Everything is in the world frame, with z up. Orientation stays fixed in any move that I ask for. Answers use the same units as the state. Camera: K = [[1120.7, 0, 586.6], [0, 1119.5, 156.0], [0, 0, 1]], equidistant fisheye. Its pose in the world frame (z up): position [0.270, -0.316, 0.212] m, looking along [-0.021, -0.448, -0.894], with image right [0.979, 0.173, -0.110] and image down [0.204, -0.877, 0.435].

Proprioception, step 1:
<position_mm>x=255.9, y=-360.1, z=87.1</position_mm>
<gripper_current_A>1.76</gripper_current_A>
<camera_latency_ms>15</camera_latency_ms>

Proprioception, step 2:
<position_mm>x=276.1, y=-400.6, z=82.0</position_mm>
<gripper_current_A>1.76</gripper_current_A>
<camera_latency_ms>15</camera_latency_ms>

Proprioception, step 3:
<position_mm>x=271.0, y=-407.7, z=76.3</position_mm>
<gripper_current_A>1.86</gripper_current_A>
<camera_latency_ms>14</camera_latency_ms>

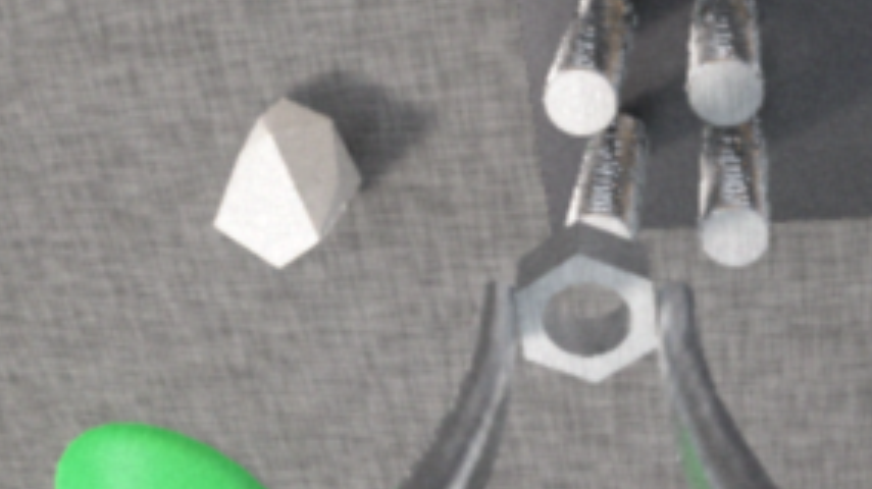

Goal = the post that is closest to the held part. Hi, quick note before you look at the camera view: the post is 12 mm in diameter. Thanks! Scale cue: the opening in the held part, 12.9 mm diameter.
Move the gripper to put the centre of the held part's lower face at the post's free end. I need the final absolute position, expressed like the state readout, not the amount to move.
x=271.7, y=-411.8, z=57.7
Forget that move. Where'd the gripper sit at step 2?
x=276.1, y=-400.6, z=82.0
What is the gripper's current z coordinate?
76.3 mm
